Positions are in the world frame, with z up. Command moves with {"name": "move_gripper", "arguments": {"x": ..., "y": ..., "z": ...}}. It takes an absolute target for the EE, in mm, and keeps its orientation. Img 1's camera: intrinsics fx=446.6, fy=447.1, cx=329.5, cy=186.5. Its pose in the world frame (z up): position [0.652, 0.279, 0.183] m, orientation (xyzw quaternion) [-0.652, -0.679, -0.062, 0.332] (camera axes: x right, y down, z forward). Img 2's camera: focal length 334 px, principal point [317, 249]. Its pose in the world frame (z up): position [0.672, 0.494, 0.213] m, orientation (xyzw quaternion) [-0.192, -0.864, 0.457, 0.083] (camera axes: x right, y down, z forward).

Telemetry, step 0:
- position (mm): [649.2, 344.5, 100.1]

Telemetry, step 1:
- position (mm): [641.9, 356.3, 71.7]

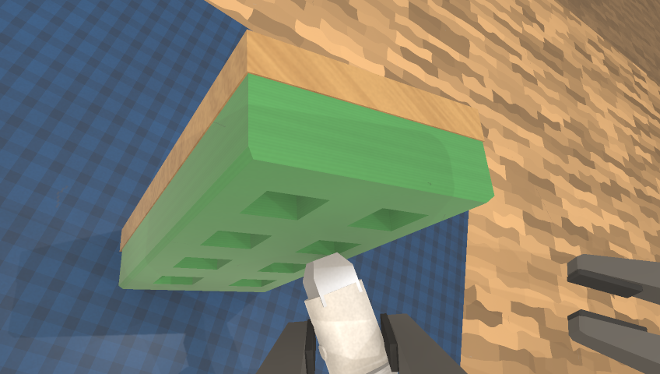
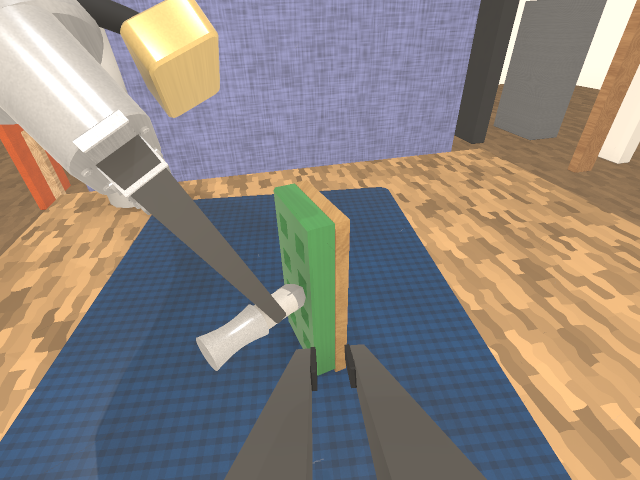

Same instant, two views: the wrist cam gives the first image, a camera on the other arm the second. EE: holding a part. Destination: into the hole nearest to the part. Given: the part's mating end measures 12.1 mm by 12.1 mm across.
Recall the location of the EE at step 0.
[649.2, 344.5, 100.1]
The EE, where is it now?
[641.9, 356.3, 71.7]
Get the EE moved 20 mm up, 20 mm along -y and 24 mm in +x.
{"name": "move_gripper", "arguments": {"x": 665.9, "y": 336.3, "z": 91.7}}
